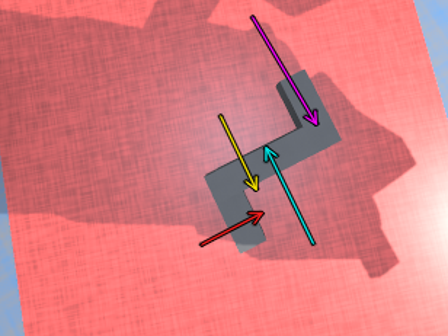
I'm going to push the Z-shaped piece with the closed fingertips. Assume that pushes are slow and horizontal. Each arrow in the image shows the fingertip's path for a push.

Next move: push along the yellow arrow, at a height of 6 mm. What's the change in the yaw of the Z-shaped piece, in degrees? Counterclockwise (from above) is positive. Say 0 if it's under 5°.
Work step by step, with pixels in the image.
The push goes from [220, 116] to [256, 189].
In the image, it goes mostly down.
The center of mass is at [271, 157].
The push's line passes left of the center of mass.
Pushing down, left of the center of mass, turns it counterclockwise.
Answer: 41
